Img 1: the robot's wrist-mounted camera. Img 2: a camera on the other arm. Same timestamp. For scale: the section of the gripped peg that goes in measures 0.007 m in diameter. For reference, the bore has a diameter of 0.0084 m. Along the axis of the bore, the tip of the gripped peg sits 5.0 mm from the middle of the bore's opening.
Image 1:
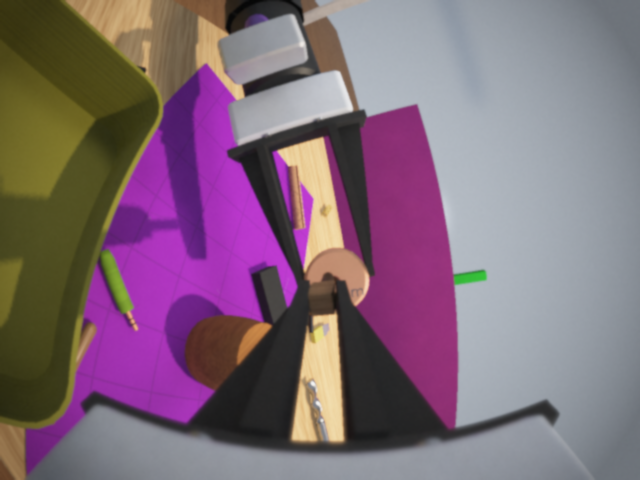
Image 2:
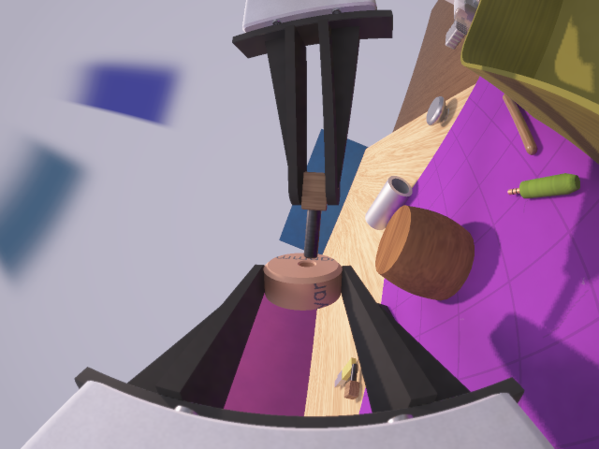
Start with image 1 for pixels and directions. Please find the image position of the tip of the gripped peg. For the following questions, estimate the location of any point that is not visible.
(328, 277)
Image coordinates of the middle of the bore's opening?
(333, 282)
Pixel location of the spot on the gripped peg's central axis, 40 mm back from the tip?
(321, 303)
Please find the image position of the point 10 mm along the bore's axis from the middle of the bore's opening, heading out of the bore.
(332, 286)
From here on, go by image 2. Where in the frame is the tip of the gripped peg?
(310, 257)
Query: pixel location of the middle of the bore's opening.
(306, 263)
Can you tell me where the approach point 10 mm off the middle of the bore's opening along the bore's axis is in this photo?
(307, 245)
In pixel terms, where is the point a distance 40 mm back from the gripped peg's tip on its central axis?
(316, 176)
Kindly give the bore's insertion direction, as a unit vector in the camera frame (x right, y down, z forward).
[0.01, 0.98, 0.20]
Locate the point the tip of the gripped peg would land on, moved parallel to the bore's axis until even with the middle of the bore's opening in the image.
(310, 267)
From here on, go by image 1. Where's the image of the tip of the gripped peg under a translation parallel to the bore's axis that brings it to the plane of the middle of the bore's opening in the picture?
(328, 275)
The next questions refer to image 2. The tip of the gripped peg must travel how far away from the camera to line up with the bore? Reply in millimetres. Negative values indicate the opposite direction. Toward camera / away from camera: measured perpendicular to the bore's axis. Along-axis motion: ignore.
5.1
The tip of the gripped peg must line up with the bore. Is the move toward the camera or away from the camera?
Away
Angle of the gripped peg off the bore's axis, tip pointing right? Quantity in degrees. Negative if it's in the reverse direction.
-4
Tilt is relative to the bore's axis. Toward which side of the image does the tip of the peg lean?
Left
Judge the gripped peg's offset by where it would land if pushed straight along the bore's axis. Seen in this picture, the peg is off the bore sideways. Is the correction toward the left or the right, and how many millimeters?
Toward the left, 1.8 mm
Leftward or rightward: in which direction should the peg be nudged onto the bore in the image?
Leftward
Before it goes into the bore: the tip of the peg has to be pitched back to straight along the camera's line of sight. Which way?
Away from the lens
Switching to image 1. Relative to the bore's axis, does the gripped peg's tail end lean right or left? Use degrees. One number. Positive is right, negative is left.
-2
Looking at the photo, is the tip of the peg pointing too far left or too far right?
It's pointing too far right.
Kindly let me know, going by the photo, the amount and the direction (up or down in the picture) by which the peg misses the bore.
Up, 4.5 mm
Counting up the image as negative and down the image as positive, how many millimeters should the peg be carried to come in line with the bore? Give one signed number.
+4.5 mm
